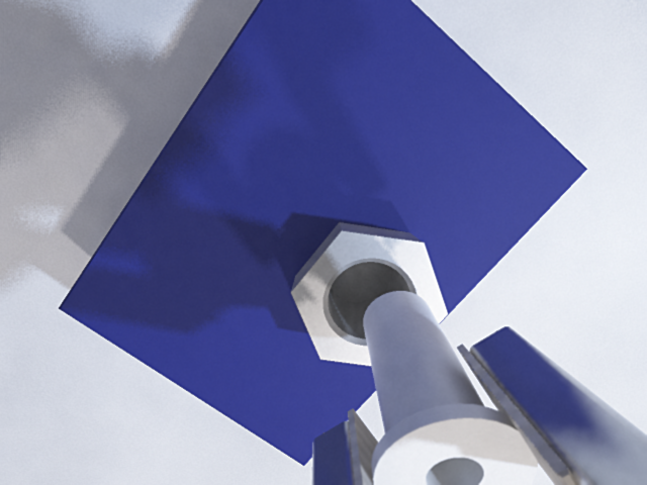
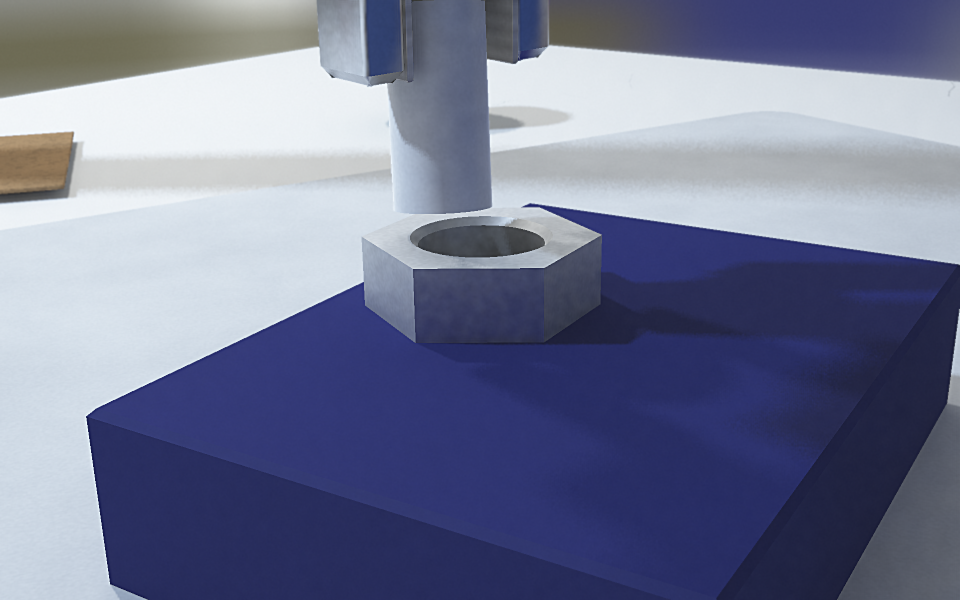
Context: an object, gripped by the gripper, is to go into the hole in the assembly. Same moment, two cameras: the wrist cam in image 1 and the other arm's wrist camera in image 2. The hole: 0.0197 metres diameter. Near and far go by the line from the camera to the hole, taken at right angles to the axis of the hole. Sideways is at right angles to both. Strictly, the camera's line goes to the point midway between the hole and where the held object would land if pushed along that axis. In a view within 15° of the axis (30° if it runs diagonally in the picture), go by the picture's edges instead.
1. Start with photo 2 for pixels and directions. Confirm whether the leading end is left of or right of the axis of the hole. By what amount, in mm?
5.8 mm left

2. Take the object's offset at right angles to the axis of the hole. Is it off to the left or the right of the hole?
left

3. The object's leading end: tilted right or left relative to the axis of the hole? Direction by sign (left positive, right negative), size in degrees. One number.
-1

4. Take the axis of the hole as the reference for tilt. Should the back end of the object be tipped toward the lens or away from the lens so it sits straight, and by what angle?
Toward the lens, 9°

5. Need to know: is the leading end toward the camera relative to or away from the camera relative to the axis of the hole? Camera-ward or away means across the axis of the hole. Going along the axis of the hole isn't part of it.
Away

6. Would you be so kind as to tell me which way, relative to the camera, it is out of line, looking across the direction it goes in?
Away from the camera
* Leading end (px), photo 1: (397, 320)
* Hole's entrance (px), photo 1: (369, 303)
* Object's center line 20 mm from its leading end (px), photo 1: (423, 393)
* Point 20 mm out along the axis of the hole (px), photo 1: (386, 351)
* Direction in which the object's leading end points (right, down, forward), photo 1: [-0.01, -0.37, 0.93]
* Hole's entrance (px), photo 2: (481, 235)
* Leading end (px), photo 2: (443, 207)
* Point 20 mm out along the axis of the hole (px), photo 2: (479, 106)
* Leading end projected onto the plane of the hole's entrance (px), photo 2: (443, 233)
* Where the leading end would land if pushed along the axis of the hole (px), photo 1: (393, 312)
